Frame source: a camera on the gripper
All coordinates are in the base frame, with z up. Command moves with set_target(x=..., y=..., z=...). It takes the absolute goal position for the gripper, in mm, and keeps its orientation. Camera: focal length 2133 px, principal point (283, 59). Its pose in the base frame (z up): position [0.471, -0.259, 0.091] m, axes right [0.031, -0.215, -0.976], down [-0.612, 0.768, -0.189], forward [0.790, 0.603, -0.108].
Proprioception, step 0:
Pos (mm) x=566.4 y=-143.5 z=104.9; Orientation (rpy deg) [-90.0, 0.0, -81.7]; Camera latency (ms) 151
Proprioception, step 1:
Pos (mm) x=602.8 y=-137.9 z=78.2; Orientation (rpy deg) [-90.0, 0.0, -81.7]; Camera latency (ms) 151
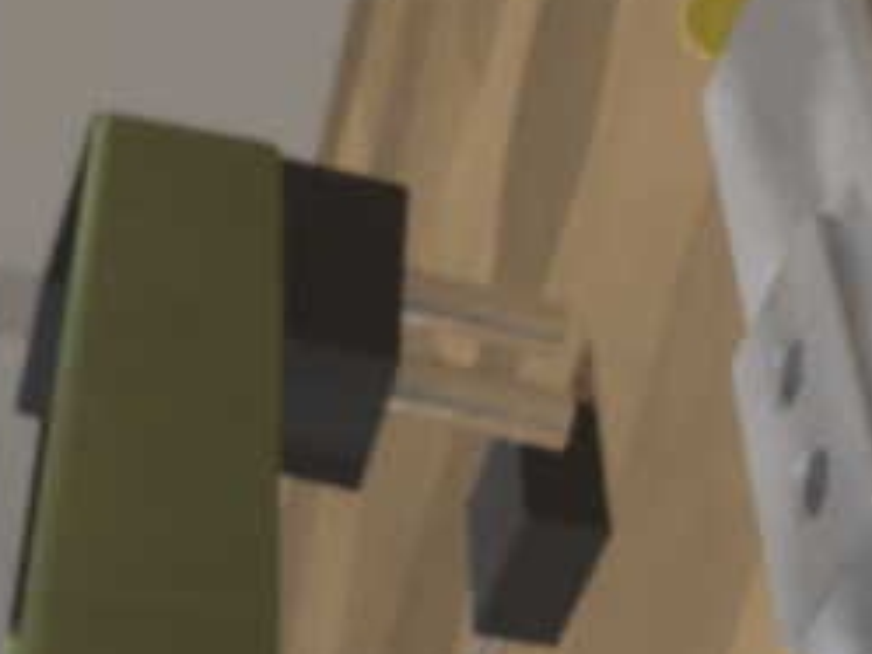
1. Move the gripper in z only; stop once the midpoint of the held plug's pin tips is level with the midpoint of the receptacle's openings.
set_target(x=602.8, y=-137.9, z=58.2)

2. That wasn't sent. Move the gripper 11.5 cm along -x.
set_target(x=487.8, y=-137.9, z=78.2)

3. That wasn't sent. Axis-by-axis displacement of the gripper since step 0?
x=36.4 y=5.6 z=-26.7
